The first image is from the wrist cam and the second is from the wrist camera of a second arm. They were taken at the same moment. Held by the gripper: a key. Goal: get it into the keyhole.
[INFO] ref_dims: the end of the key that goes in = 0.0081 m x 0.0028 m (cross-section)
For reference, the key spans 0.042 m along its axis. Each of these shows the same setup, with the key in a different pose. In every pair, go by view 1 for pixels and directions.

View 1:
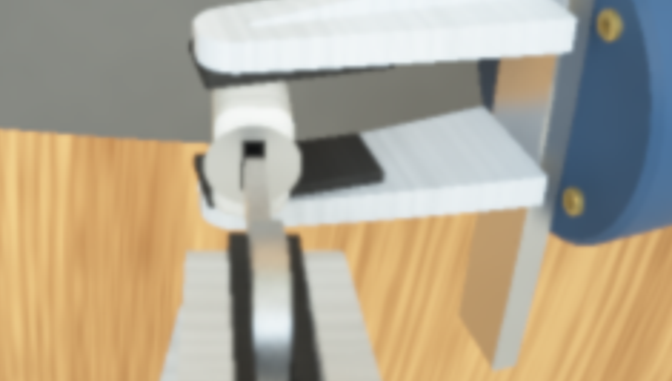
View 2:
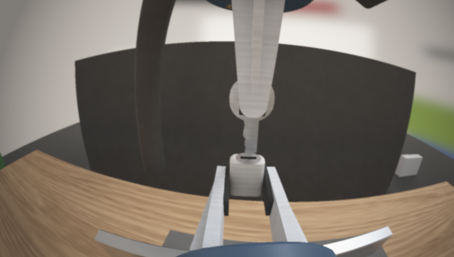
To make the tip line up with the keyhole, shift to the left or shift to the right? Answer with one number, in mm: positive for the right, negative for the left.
0.0
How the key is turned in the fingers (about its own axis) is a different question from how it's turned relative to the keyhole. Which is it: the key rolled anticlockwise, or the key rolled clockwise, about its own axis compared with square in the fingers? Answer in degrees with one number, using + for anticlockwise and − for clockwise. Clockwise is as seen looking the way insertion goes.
0
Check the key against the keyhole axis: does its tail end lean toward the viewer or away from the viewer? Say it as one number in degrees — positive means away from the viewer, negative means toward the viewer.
0
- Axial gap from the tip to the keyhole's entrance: 1.3 mm

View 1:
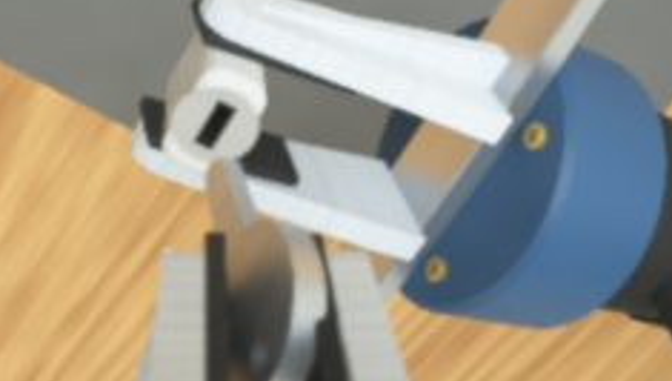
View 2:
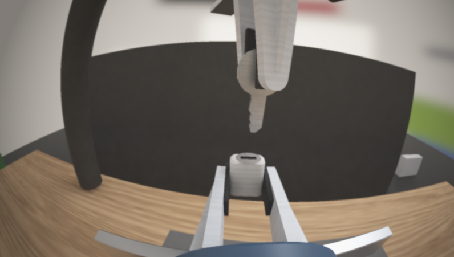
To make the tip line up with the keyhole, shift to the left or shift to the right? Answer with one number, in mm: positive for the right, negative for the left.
-0.1
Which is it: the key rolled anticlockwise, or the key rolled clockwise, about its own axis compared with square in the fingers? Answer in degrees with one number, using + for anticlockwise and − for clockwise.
-21
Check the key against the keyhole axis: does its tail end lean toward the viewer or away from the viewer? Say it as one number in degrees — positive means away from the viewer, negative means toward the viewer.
1
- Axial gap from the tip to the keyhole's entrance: 15.1 mm

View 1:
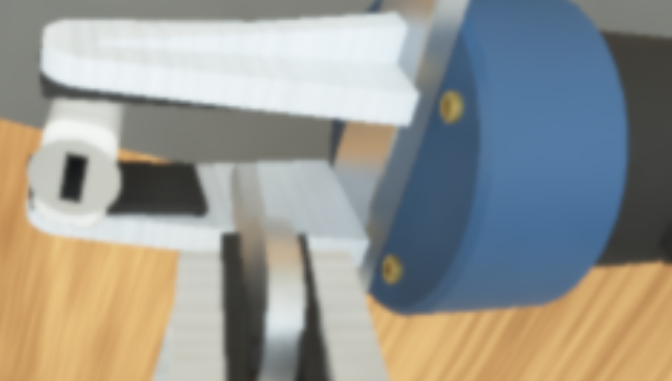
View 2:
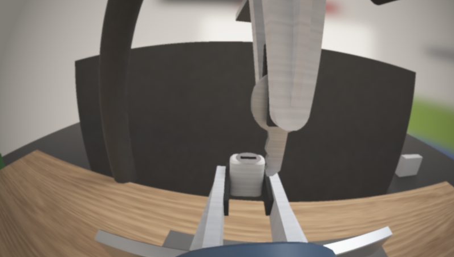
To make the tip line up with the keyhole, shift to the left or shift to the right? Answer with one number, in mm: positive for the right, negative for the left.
-24.3
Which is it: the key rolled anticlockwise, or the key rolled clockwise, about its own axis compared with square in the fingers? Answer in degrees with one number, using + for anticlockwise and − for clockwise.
-7
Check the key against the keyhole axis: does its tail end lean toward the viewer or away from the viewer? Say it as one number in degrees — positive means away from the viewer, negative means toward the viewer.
-3
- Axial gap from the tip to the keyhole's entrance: 3.0 mm

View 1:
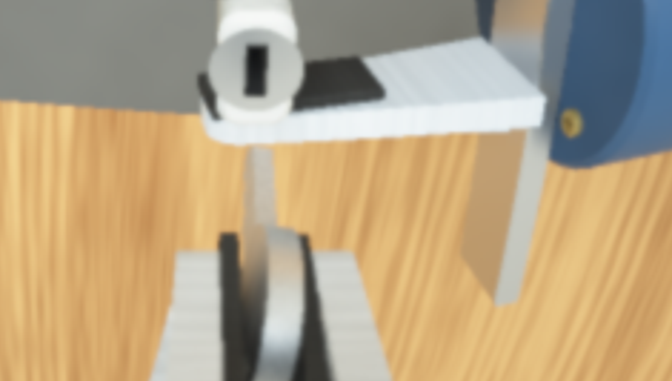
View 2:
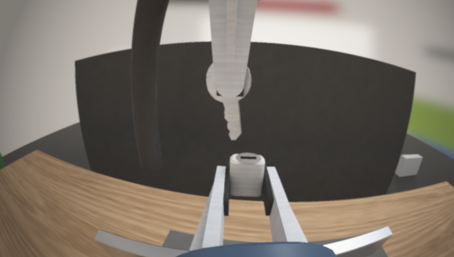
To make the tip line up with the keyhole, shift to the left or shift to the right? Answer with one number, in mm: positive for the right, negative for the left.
1.2
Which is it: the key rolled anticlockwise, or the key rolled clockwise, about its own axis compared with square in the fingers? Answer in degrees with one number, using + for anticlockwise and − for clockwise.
-10
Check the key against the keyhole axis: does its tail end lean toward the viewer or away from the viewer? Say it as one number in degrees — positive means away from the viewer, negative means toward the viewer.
7
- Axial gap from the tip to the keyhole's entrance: 10.5 mm

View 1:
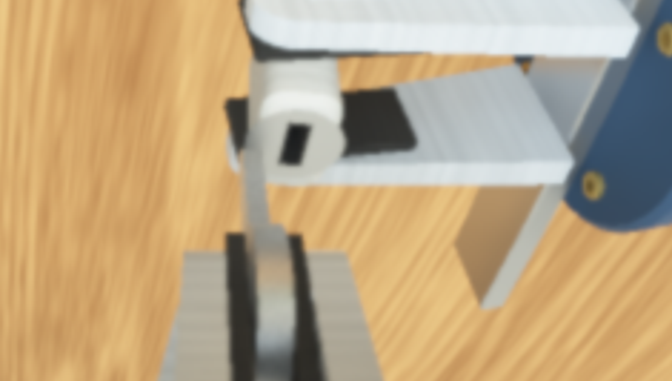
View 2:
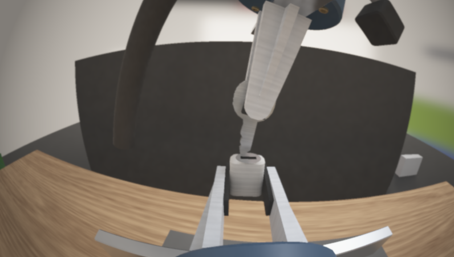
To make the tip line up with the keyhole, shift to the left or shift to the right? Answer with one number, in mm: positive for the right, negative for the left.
6.6
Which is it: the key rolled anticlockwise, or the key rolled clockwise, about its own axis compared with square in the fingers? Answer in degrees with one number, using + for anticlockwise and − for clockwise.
-2
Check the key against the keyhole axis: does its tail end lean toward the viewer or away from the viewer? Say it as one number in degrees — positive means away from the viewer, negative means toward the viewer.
-9
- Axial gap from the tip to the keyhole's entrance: 0.4 mm

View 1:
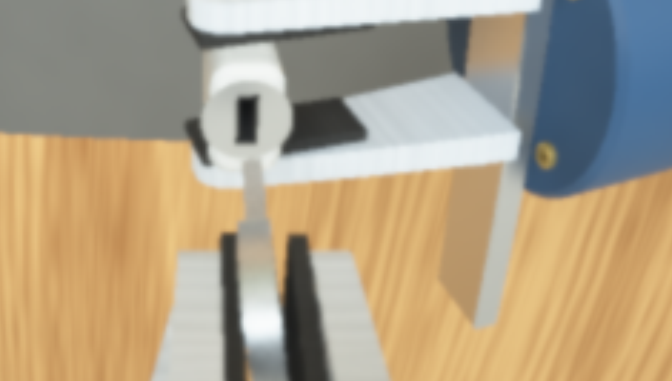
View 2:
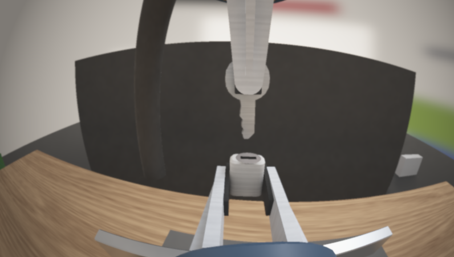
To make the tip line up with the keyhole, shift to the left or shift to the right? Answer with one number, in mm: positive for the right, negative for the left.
0.5
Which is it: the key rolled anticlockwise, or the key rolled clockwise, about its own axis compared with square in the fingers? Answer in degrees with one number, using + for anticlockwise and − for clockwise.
9
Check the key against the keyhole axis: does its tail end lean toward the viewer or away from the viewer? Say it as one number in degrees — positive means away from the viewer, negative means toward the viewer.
1
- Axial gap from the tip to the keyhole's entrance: 11.4 mm
